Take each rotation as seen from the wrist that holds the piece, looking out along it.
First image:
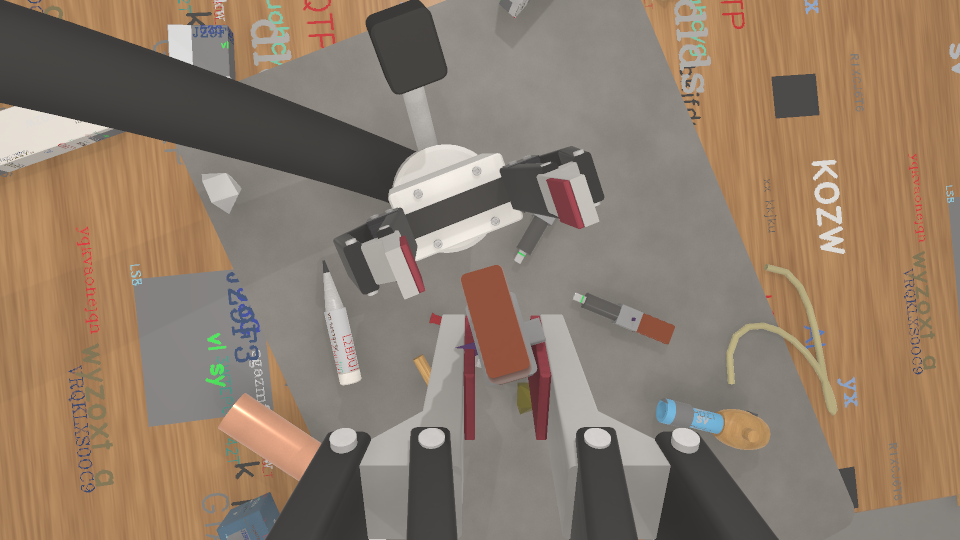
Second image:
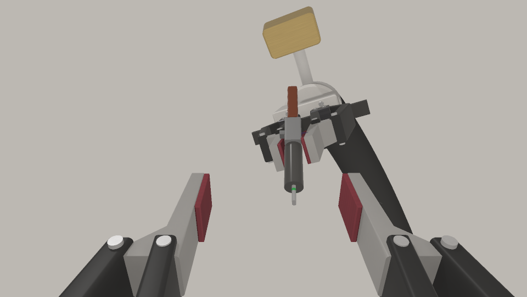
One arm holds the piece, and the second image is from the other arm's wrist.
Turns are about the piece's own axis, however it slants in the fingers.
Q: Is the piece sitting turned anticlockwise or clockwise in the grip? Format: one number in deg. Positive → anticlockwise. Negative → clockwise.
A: 15.7
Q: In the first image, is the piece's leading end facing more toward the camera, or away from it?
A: away
